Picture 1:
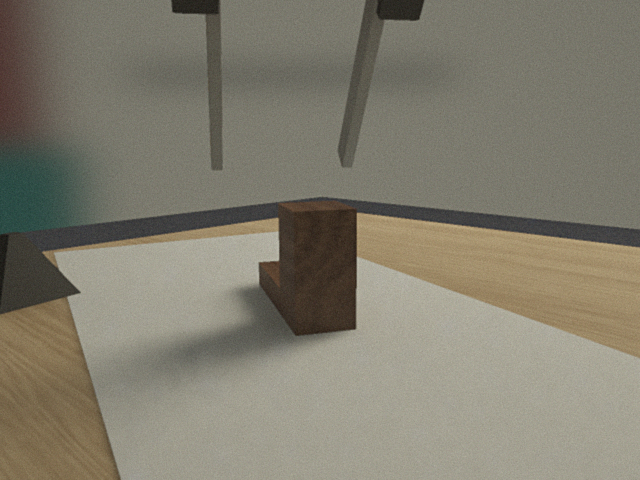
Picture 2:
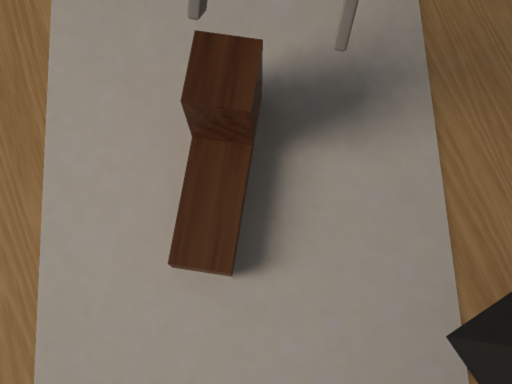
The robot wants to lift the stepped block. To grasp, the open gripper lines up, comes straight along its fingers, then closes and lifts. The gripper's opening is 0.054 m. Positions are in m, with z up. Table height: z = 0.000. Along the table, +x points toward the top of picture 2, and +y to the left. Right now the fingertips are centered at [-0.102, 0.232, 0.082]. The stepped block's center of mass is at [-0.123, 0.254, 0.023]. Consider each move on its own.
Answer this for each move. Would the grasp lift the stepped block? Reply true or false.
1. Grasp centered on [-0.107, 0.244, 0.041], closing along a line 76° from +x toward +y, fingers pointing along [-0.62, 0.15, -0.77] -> true
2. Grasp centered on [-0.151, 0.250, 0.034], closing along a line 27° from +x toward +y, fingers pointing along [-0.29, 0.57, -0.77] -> false
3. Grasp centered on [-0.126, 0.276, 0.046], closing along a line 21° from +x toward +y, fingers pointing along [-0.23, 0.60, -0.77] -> false
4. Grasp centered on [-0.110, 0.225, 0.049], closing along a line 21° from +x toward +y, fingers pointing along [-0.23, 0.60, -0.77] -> false
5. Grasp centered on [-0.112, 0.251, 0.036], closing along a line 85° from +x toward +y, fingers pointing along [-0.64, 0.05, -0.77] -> true
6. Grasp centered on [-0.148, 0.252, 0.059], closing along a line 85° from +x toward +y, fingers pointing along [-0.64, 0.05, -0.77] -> false
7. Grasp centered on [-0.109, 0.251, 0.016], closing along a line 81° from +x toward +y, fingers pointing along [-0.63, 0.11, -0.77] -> true
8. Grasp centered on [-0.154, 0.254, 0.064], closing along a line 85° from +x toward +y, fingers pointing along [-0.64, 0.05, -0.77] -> false
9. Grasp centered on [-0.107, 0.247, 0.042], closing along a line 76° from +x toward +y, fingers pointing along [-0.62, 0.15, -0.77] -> true
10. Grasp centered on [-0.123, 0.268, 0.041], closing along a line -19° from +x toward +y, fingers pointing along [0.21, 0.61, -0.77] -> false
